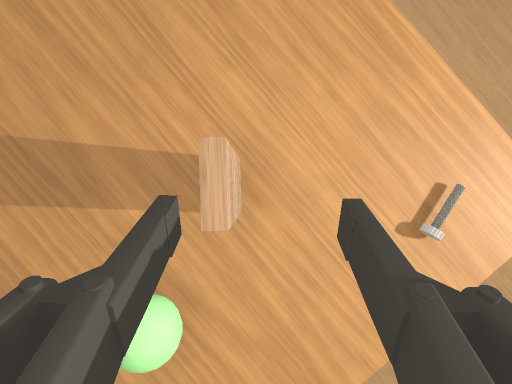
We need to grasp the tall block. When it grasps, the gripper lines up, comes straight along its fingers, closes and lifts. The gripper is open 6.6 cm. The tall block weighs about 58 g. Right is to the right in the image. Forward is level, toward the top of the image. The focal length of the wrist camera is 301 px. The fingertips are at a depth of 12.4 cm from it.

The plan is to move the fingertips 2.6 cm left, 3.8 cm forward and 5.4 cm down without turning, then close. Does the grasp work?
Yes.

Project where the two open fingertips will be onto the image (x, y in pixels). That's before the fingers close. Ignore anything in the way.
(160, 142) and (272, 144)

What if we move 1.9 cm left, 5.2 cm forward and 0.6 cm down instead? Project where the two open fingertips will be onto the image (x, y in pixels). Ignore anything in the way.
(139, 93) and (291, 95)

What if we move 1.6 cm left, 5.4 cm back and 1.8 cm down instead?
(156, 326) and (295, 329)
